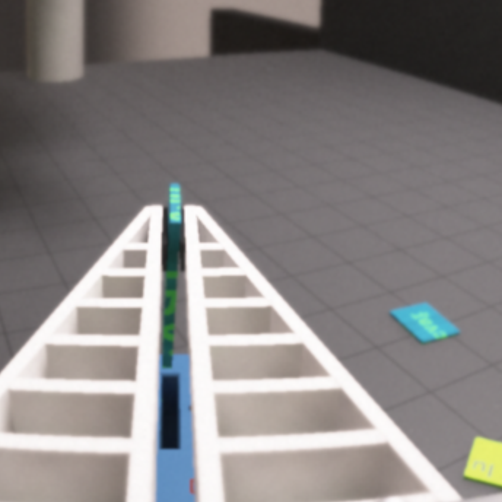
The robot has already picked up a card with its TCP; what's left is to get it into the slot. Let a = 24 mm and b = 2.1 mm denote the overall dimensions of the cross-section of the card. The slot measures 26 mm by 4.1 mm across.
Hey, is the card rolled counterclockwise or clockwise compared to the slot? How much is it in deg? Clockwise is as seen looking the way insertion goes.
0°
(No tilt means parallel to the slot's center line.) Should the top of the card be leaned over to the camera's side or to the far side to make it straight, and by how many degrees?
To the camera's side, 3 degrees.
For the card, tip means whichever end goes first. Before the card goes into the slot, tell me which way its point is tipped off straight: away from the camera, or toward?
Toward
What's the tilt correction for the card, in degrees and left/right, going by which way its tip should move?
3° right
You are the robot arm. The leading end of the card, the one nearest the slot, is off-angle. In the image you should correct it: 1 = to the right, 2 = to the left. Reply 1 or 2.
1
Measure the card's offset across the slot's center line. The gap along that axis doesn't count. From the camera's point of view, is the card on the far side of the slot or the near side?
The far side
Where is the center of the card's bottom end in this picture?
(167, 339)
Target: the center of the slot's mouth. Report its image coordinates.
(169, 408)
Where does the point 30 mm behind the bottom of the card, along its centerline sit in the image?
(174, 210)
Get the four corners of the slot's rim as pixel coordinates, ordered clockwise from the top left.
(161, 374), (178, 374), (178, 448), (158, 448)
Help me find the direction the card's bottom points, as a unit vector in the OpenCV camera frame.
[-0.06, 0.97, 0.24]
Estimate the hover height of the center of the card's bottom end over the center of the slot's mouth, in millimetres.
14 mm
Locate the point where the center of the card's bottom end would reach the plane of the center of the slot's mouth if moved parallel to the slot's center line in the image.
(167, 390)
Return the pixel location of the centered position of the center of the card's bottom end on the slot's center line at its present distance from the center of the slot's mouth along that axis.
(168, 357)
